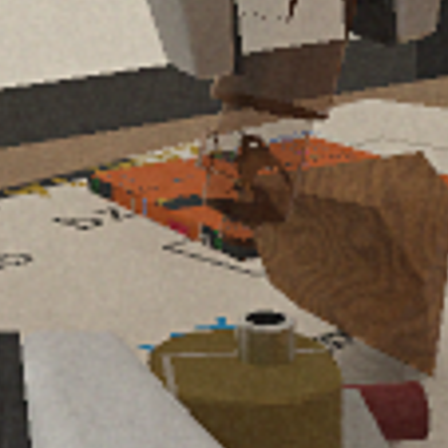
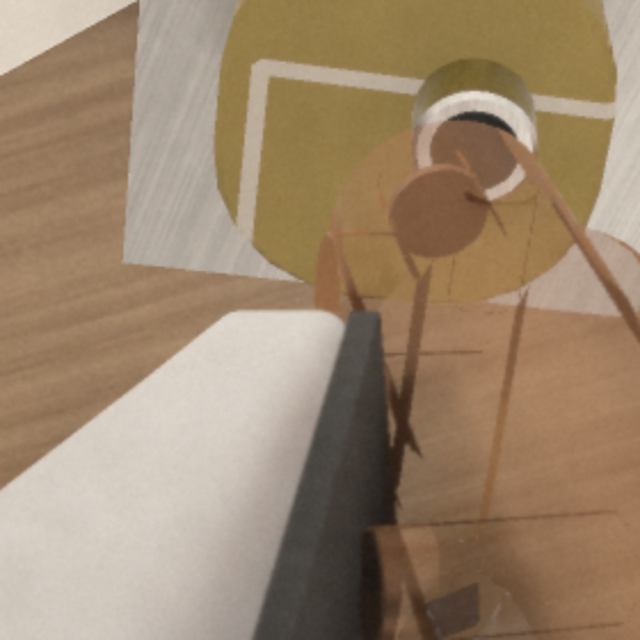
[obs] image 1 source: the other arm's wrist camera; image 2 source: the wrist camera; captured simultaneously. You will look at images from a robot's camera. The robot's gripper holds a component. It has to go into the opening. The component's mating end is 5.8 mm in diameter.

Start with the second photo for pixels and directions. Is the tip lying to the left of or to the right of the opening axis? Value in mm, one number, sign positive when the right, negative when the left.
-3.2

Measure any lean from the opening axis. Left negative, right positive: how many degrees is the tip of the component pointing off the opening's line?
-14°

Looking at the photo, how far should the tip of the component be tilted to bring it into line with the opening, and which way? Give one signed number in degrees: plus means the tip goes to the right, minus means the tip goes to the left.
14°

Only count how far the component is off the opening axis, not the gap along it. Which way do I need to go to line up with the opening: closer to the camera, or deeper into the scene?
Deeper into the scene.

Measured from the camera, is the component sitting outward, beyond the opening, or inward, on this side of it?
Inward

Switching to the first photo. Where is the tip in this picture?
[237, 241]

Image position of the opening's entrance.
[265, 318]

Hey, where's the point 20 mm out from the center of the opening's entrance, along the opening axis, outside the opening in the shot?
[263, 188]

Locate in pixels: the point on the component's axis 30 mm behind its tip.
[283, 44]

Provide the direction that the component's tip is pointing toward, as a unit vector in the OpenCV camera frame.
[-0.17, 0.96, 0.24]

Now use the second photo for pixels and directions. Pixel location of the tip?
[424, 183]

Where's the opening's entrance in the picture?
[474, 151]

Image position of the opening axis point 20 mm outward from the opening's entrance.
[477, 309]

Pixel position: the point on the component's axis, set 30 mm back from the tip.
[575, 485]

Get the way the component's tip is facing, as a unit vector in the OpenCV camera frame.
[-0.34, -0.43, 0.84]

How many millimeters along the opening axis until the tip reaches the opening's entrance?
11.2 mm

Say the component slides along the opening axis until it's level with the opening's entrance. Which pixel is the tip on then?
[427, 105]

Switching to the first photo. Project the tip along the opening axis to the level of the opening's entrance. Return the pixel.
[238, 312]

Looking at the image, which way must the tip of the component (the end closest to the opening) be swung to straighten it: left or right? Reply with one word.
right

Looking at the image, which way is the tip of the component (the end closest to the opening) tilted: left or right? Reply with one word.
left
